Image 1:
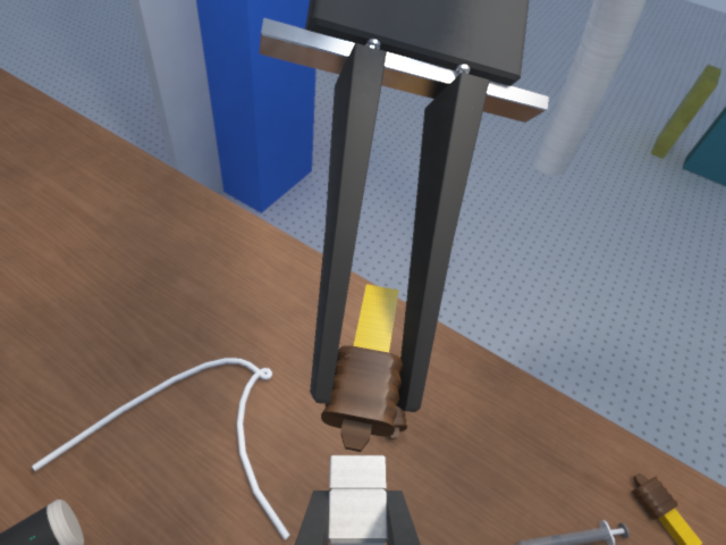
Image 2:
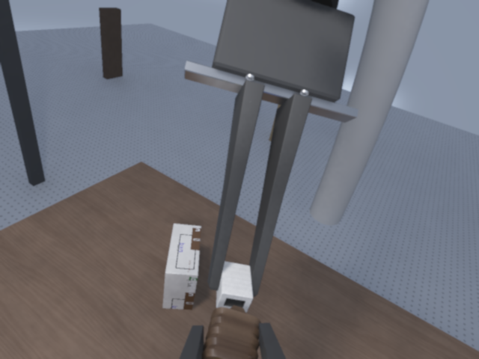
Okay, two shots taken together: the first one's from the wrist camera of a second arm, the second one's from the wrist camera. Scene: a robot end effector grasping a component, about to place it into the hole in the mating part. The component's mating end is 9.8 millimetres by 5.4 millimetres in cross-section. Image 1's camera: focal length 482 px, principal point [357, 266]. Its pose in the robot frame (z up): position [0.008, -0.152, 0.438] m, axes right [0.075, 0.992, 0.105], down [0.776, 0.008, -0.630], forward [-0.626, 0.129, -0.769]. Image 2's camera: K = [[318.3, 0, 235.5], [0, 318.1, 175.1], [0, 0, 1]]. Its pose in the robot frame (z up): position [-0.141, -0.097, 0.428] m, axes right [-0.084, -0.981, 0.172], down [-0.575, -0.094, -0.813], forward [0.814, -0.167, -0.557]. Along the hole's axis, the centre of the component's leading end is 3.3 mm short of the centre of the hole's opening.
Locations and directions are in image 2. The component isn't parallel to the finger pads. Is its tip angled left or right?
right
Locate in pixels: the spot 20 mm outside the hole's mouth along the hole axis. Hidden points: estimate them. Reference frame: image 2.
[235, 338]
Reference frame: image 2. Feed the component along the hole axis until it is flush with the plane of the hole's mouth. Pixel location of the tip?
[237, 303]
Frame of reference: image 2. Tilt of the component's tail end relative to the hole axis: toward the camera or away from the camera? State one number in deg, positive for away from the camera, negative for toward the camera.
-2
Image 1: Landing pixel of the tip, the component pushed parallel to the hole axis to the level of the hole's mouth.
[352, 460]
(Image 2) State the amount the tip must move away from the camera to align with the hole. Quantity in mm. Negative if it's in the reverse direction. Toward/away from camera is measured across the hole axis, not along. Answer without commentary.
0.1
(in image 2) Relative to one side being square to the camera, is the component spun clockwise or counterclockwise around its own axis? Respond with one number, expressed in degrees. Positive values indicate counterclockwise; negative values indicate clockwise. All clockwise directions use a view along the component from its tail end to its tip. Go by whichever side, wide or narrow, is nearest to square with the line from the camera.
-8
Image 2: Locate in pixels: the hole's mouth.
[234, 303]
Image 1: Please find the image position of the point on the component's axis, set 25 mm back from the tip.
[365, 378]
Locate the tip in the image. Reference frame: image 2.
[237, 308]
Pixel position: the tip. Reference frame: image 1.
[352, 449]
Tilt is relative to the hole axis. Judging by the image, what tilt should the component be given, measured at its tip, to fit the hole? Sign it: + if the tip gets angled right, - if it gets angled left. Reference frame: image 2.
-10°
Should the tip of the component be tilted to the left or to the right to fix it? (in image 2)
The tip should be tilted to the left.
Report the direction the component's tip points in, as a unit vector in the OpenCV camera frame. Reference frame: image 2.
[0.15, -0.46, 0.87]
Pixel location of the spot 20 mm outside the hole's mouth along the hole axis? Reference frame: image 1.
[357, 400]
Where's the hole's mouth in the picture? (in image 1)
[357, 460]
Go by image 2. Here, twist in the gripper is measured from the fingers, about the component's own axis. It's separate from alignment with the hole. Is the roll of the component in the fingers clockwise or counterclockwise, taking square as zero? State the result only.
clockwise
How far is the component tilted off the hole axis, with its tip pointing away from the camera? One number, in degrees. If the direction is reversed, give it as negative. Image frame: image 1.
-1
